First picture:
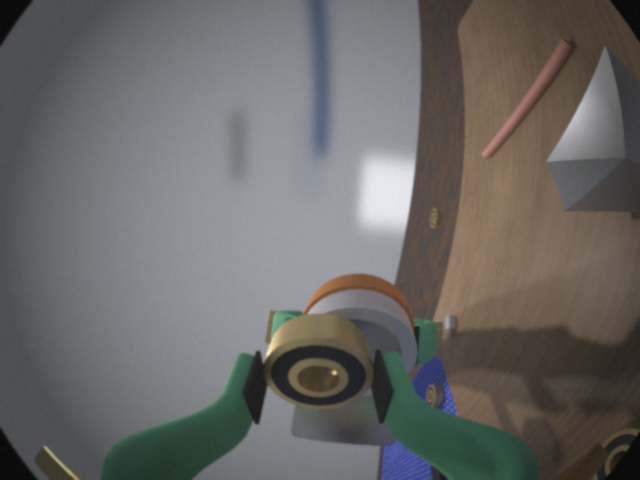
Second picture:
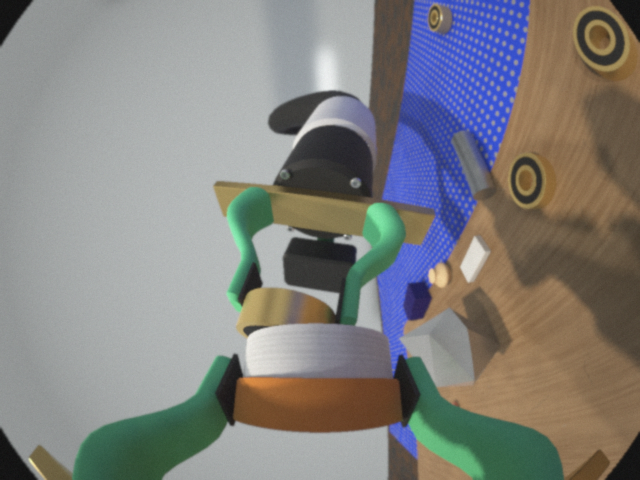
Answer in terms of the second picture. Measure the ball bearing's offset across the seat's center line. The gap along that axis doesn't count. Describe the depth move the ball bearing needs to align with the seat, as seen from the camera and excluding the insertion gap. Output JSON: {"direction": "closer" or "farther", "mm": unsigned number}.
{"direction": "closer", "mm": 5.3}
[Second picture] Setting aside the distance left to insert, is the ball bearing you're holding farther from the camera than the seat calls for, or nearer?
Farther
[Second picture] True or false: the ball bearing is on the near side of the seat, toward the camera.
False
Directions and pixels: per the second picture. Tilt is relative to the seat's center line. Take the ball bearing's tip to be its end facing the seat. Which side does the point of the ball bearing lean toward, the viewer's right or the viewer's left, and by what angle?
The viewer's left, 7.7°
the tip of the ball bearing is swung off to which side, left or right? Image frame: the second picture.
left
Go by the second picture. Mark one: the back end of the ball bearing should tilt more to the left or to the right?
left
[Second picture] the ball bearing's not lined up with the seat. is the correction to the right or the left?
to the right
